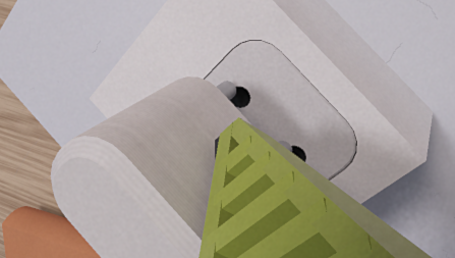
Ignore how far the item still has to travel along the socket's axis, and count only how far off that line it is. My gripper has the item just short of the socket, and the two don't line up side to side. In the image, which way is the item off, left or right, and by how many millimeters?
Left, 2.4 mm

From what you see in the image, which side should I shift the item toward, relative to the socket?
The right

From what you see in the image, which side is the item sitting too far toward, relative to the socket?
The left

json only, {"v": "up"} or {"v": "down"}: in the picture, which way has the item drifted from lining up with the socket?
{"v": "up"}
